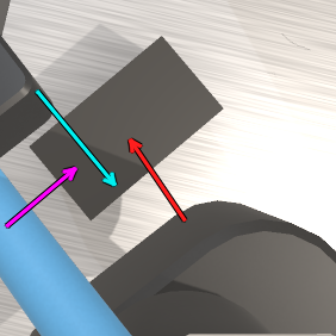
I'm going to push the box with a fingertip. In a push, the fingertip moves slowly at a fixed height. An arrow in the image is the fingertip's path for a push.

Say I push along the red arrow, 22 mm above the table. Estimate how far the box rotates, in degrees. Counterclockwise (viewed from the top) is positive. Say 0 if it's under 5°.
0
